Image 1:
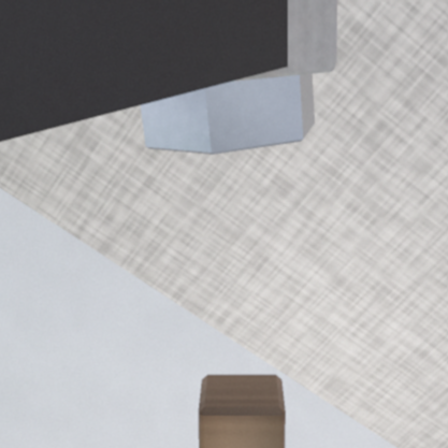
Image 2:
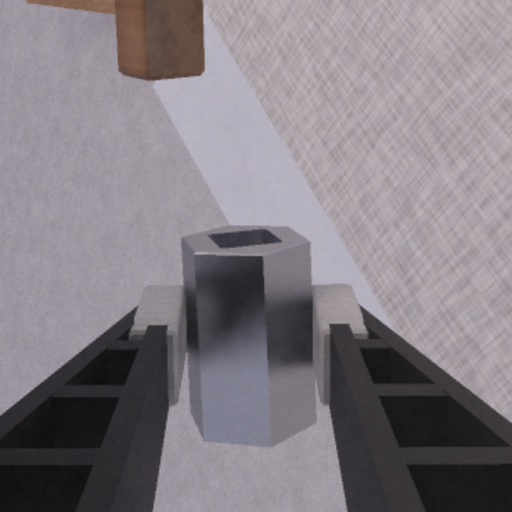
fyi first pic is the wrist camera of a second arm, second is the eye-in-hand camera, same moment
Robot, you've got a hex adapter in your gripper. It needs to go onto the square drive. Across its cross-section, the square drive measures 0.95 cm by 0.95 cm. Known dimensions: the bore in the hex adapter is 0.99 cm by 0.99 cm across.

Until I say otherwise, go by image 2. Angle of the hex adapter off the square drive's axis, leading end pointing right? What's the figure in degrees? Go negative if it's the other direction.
-1
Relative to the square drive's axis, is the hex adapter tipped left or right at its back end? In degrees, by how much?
right, 1 deg
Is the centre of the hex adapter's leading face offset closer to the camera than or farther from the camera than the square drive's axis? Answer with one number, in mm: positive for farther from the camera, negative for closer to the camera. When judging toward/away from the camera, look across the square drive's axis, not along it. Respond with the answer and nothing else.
5.5
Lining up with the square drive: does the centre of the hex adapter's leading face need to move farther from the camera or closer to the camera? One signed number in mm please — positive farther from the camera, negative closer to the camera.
-5.5
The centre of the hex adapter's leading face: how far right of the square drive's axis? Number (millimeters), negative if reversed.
11.6
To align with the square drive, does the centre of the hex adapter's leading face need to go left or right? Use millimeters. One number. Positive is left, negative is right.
11.6
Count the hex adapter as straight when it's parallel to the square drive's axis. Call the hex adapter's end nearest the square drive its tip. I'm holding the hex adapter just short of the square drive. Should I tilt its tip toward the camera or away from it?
Toward the camera.
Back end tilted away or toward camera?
toward
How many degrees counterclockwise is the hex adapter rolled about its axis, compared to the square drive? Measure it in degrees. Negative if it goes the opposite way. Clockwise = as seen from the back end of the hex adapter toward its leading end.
18
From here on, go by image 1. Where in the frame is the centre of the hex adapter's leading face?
(233, 136)
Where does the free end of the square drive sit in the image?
(241, 389)
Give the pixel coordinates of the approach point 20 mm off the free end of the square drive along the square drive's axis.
(241, 217)
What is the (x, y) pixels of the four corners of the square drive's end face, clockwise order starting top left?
(207, 374), (276, 374), (279, 406), (204, 406)
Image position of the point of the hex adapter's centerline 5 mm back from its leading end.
(229, 93)
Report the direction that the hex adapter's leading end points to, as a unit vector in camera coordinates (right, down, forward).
[0.09, 0.94, 0.34]
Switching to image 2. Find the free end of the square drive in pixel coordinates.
(161, 75)
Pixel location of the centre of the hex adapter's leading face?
(244, 238)
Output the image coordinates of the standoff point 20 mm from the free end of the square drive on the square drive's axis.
(166, 210)
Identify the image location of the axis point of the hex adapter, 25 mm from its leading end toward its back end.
(251, 391)
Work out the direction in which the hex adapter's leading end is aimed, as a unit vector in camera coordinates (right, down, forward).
[-0.05, -0.99, -0.12]
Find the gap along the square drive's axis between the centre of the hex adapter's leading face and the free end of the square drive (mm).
26.5 mm
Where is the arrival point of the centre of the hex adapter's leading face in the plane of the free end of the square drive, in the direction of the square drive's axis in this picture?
(240, 68)
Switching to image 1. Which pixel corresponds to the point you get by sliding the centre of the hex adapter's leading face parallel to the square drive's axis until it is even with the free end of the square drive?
(233, 345)
